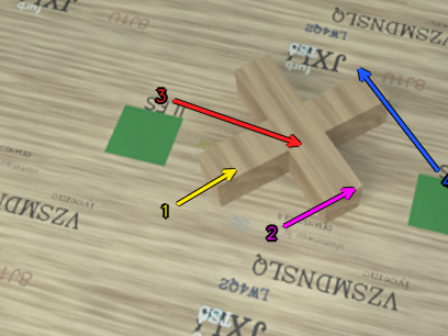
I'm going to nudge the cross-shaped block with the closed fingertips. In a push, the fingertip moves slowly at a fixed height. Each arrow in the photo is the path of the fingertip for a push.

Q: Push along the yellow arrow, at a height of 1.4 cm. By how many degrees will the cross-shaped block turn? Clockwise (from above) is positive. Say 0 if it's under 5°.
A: 0
